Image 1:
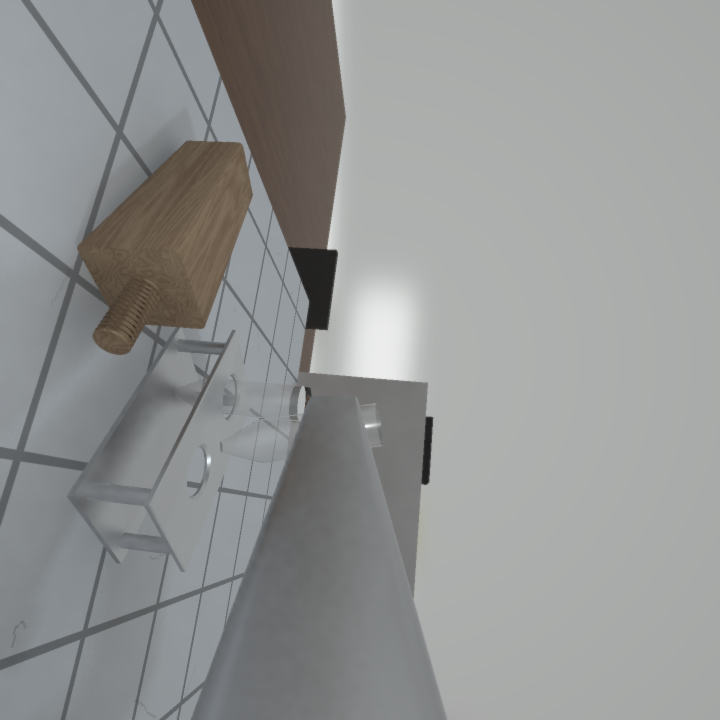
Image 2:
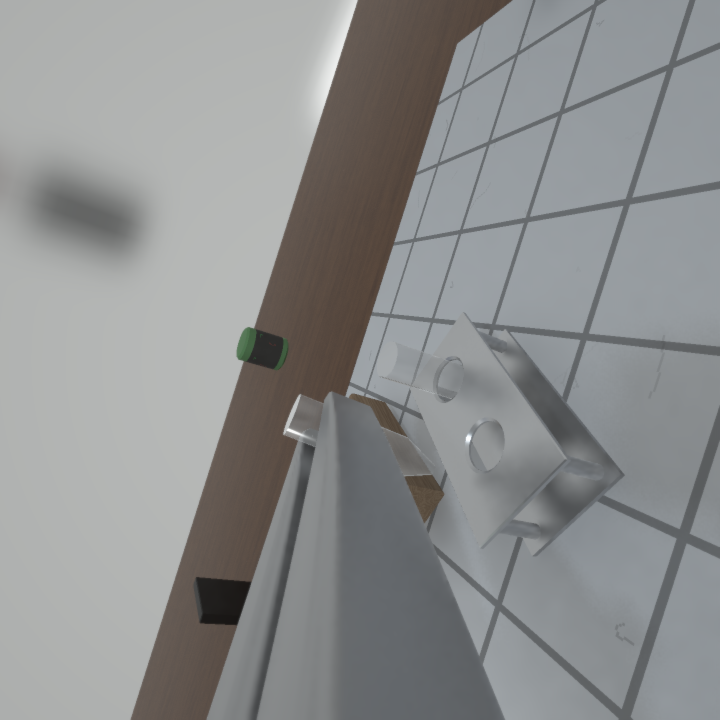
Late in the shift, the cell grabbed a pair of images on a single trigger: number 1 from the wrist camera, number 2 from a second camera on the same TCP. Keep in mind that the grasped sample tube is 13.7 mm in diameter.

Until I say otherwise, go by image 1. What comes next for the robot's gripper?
Tilt the grasped sample tube's back end 14 deg toward the bottom of the picture and 7 deg toward the viewer, pivoting on its tip. Shift the grasped sample tube 9 mm toward the bottom of the picture and 13 mm away from the viewer. Then guide it straight in.
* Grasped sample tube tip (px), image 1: [221, 446]
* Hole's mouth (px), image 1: [199, 471]
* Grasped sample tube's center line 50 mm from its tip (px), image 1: [378, 424]
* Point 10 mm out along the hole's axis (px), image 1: [227, 474]
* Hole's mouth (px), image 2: [483, 445]
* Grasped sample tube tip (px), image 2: [432, 469]
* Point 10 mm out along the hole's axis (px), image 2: [459, 438]
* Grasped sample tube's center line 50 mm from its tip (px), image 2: [292, 414]
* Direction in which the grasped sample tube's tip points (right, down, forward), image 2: [0.91, 0.39, 0.17]
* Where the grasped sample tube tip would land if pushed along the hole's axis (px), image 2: [458, 475]
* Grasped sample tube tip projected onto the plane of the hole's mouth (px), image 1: [188, 443]

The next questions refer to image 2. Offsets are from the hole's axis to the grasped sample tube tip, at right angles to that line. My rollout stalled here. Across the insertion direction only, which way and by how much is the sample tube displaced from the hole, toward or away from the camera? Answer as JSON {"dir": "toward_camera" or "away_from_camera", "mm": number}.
{"dir": "away_from_camera", "mm": 10}

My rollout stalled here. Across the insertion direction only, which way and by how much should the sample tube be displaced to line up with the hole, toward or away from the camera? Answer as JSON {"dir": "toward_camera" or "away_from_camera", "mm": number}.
{"dir": "toward_camera", "mm": 10}
